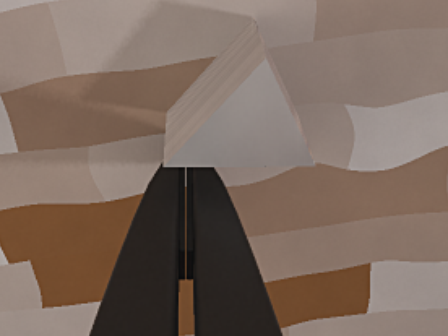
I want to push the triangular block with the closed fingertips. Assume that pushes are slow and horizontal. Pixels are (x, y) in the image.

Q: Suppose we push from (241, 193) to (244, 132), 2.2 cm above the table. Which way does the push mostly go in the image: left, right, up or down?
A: up

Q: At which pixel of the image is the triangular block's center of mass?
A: (242, 105)

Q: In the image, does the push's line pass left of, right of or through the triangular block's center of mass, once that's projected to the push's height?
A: Through it

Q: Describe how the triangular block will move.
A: It slides along with almost no turn.
